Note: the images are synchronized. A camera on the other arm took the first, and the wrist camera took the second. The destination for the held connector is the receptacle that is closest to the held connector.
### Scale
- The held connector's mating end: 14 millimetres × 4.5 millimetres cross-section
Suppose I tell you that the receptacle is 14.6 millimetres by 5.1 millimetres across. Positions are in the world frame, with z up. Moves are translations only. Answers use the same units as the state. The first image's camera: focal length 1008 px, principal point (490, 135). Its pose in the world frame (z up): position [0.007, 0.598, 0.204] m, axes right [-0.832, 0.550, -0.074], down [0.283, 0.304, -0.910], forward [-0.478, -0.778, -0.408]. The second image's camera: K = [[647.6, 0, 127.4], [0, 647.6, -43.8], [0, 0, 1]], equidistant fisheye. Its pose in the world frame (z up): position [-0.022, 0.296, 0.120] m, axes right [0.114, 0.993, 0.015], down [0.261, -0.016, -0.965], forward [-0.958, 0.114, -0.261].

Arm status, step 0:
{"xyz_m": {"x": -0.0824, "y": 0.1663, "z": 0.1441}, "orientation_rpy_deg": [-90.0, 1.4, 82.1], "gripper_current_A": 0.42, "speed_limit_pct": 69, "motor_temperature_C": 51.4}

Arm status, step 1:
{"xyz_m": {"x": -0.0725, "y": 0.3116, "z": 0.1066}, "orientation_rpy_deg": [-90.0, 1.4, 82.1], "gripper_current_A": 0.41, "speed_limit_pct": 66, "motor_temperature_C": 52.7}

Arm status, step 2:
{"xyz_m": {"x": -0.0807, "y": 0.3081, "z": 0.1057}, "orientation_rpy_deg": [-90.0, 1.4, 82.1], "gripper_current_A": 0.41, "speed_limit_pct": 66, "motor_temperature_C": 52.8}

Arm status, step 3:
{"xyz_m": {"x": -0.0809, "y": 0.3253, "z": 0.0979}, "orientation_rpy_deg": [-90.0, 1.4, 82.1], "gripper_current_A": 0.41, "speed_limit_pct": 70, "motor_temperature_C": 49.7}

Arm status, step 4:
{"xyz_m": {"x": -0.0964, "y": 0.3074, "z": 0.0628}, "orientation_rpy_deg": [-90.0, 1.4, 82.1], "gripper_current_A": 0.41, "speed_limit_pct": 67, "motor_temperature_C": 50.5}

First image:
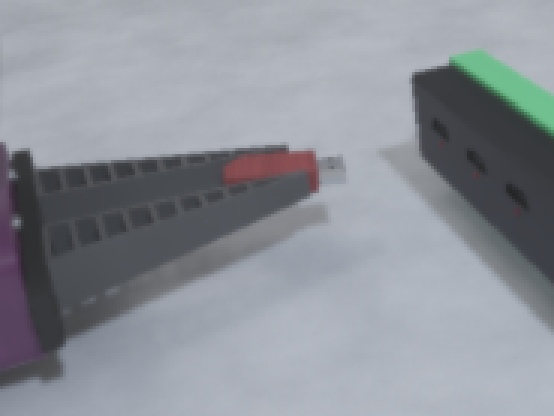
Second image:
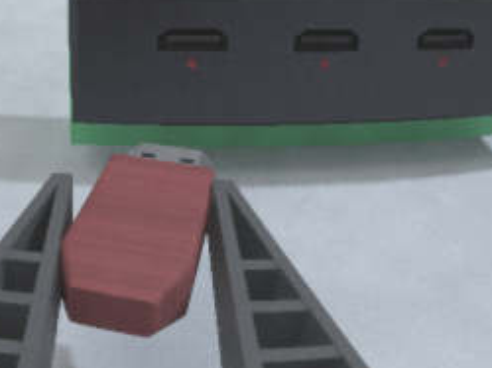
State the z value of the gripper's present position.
0.0628 m
